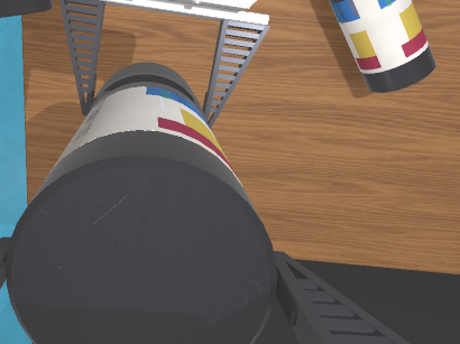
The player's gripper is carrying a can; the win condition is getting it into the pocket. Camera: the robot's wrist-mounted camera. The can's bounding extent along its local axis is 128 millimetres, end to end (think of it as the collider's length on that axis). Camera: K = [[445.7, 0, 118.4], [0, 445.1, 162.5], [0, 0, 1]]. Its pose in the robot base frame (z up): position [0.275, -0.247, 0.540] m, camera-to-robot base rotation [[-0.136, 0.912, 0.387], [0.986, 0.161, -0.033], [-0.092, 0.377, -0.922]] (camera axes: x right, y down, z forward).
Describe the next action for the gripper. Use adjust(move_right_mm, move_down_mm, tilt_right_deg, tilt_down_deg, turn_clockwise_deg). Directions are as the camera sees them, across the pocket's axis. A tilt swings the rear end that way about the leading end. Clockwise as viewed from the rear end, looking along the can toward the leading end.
adjust(-0.2, 0.0, 0, 0, 0)
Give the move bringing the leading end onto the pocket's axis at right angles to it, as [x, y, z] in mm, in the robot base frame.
[0.0, -0.3, 0.0]
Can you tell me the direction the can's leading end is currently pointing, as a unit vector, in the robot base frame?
[0.08, -0.02, -1.00]
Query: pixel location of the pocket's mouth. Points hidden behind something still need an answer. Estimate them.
[144, 134]
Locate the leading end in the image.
[144, 145]
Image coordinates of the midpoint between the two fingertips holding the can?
[140, 250]
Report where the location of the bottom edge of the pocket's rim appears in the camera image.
[143, 190]
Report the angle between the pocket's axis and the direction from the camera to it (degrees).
14.0°
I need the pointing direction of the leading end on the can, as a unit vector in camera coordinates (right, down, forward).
[0.07, -0.30, 0.95]
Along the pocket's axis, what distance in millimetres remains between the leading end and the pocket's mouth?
Unclear when looking along the axis: roughly 9 to 35 mm. A side view would settle it.
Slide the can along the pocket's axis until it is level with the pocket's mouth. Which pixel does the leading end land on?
[144, 134]
